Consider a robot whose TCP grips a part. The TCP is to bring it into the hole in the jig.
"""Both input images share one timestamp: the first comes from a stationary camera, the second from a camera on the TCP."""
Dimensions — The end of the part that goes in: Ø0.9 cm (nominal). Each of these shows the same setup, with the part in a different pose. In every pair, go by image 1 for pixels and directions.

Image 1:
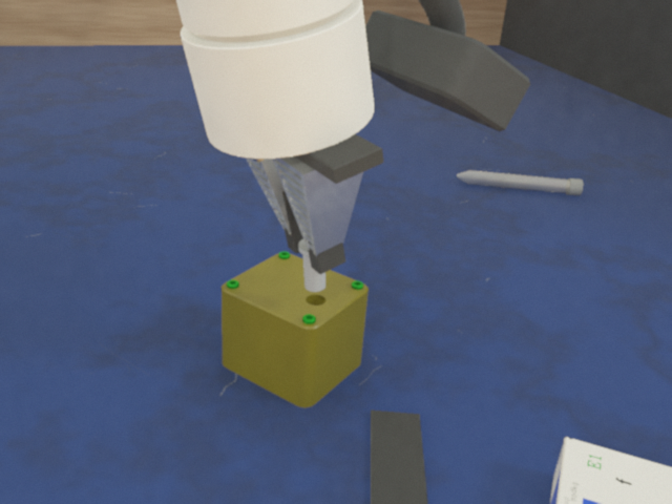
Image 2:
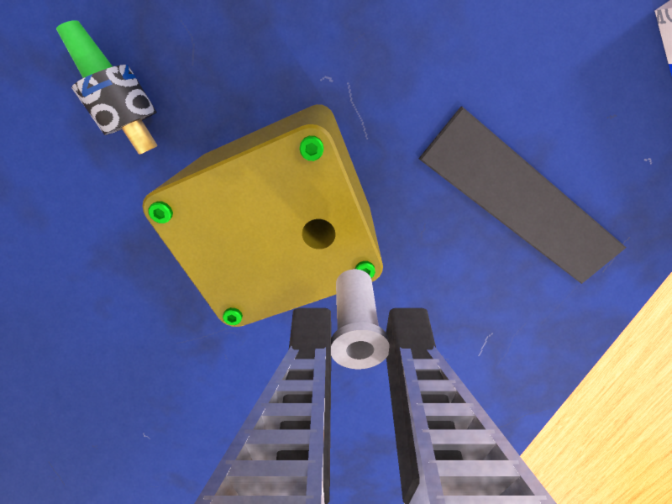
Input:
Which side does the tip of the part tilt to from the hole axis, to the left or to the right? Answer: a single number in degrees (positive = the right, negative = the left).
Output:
+5
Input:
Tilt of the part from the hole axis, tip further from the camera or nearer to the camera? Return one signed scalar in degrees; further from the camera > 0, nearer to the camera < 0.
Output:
+5
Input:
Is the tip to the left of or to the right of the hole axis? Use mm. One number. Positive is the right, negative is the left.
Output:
-1
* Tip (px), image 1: (315, 285)
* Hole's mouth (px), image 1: (315, 299)
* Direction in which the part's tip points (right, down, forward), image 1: [0.03, 0.84, 0.54]

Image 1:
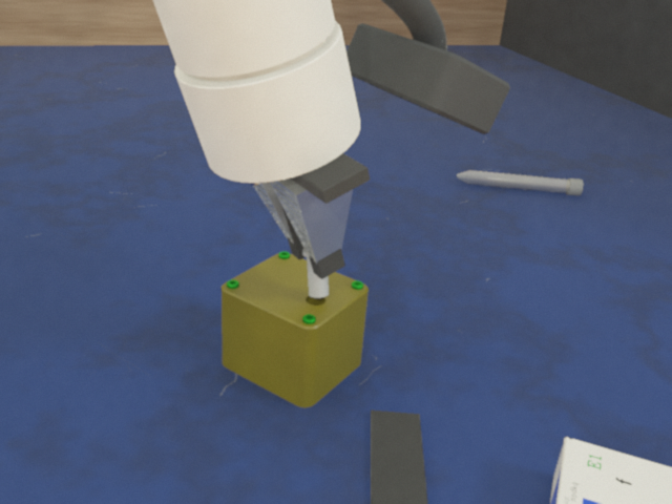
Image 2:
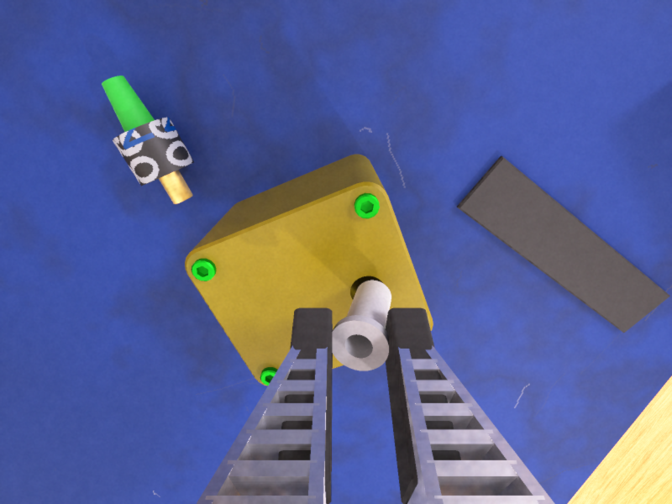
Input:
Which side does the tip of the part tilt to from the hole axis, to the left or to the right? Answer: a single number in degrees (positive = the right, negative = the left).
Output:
+7
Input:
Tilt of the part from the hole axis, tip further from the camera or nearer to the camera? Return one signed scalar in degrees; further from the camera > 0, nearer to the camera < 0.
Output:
-12
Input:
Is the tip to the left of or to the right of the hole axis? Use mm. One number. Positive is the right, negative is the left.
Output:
+1
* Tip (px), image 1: (318, 294)
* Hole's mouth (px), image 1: (315, 299)
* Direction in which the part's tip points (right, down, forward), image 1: [0.05, 0.96, 0.27]

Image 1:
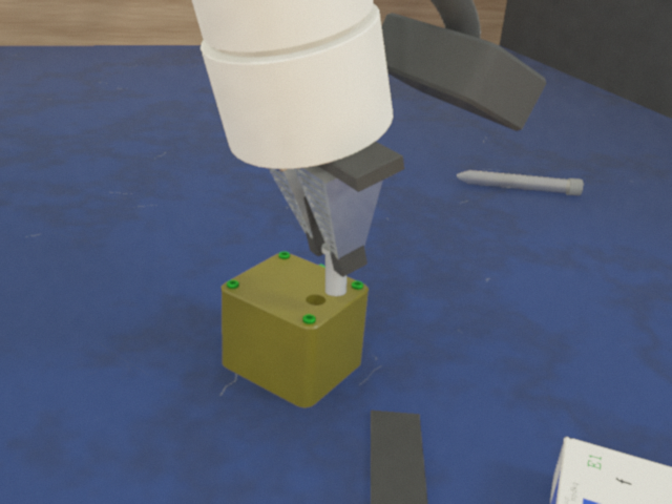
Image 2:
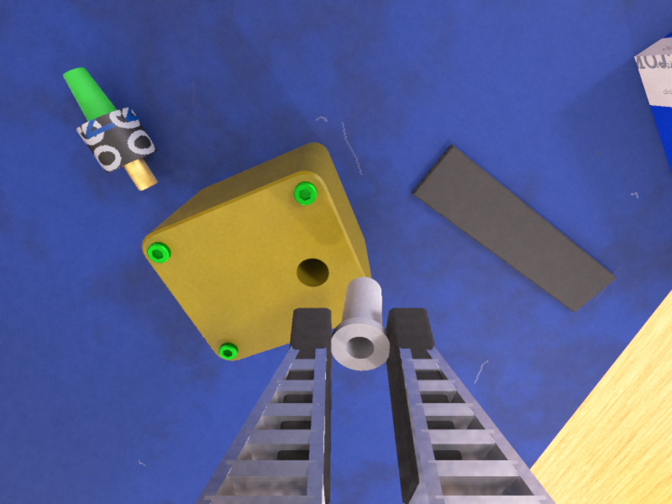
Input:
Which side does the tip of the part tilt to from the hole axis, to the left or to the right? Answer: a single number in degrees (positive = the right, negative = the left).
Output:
+3
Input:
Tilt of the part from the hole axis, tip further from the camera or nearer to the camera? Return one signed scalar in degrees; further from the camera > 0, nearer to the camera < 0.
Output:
-5
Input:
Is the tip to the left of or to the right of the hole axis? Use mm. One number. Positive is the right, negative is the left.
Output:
+9
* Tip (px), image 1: (335, 291)
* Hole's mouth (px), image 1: (315, 299)
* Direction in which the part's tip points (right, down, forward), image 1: [-0.01, 0.92, 0.39]

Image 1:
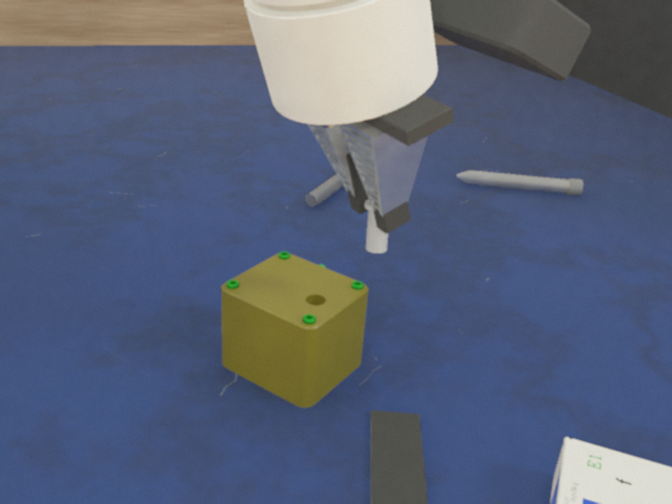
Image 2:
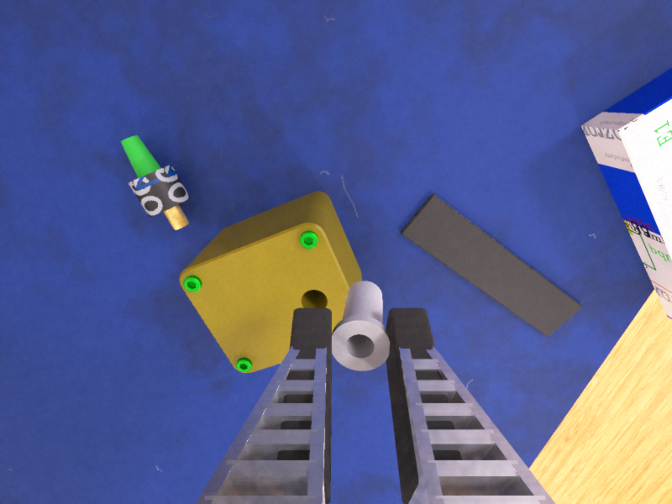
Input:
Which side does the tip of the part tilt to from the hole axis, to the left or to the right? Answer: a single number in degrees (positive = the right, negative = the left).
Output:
+2
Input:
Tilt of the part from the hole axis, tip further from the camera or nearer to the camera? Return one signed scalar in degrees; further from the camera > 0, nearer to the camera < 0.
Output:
-5
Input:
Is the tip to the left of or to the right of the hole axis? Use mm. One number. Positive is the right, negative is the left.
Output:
+25
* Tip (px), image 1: (376, 249)
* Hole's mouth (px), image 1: (315, 299)
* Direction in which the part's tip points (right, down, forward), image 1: [-0.04, 0.92, 0.38]
